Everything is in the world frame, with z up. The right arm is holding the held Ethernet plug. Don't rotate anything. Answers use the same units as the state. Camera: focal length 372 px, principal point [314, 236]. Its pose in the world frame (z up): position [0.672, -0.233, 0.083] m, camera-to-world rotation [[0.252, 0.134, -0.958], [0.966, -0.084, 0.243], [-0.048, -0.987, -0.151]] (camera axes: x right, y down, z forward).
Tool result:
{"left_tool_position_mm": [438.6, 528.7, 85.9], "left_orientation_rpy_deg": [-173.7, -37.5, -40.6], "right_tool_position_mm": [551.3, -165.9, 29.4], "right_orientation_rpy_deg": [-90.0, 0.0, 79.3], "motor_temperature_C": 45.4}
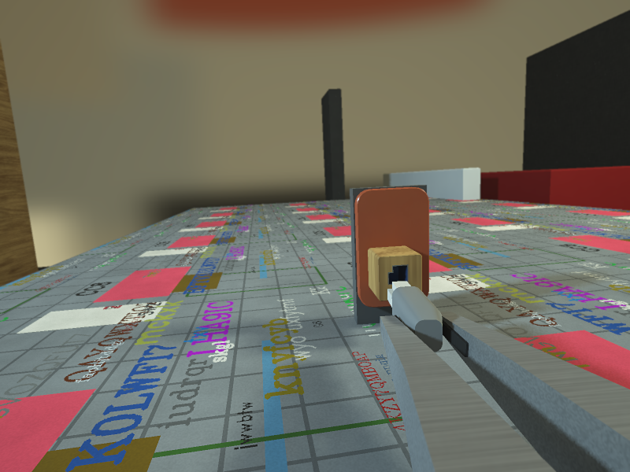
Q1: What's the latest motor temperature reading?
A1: 45.4 C
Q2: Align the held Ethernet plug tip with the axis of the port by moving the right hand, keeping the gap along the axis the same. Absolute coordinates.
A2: [552.1, -161.9, 33.3]
